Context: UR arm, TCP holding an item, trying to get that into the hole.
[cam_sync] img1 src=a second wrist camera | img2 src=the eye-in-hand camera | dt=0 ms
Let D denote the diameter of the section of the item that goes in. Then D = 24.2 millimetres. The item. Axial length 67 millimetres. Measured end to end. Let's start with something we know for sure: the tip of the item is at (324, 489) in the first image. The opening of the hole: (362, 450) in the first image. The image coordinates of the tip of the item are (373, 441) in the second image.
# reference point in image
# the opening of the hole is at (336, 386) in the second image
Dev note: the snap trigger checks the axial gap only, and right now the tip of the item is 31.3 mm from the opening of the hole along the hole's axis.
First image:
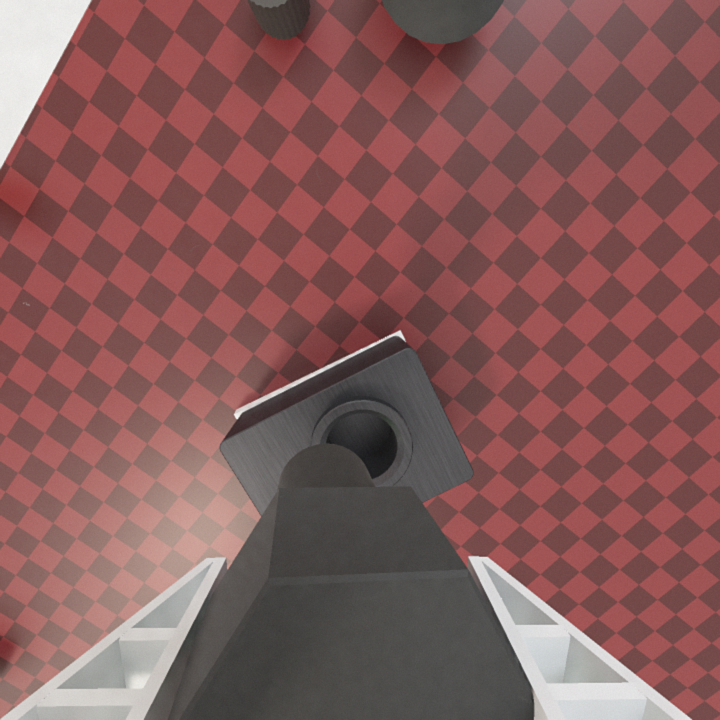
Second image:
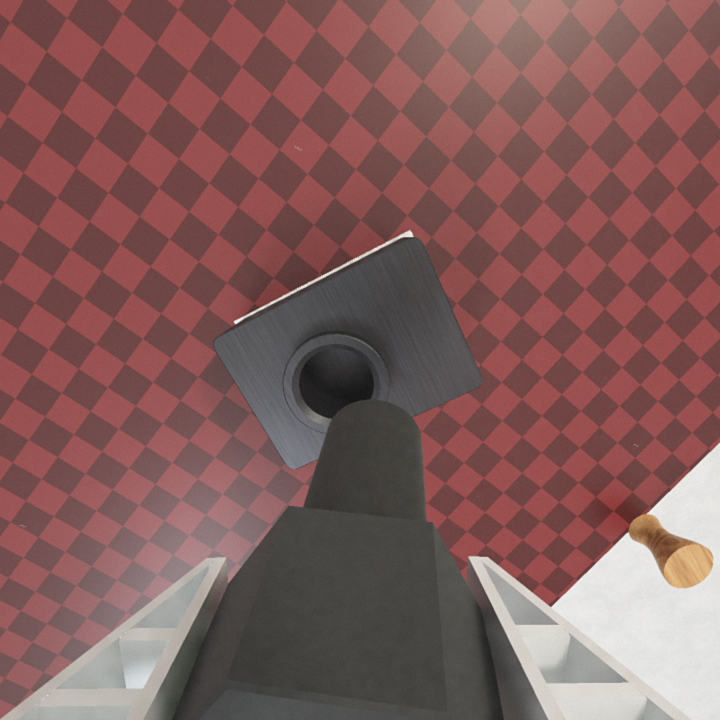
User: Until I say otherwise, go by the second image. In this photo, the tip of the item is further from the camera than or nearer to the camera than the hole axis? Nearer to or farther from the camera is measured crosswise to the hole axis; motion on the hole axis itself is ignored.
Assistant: Further
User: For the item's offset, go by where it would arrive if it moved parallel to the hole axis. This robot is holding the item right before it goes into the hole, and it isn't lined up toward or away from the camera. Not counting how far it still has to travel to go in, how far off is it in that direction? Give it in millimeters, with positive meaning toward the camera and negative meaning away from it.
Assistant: -2.2 mm
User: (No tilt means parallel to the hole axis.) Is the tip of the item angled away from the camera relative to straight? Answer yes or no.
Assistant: no
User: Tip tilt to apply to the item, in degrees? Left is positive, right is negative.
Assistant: +5°
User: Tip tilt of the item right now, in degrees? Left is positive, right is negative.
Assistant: -5°
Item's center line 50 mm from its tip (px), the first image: (346, 625)
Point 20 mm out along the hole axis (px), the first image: (366, 478)
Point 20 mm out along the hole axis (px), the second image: (331, 411)
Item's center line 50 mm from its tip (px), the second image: (348, 640)
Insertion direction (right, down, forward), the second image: [0.01, -0.29, 0.96]
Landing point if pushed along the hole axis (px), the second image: (371, 396)
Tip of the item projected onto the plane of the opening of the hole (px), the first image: (327, 442)
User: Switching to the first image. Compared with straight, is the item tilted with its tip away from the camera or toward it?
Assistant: It's tilted with its tip away from the camera.
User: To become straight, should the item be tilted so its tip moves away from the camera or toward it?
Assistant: It should be tilted so its tip moves toward the camera.
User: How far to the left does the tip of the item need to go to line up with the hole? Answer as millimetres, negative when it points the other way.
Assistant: -11.5
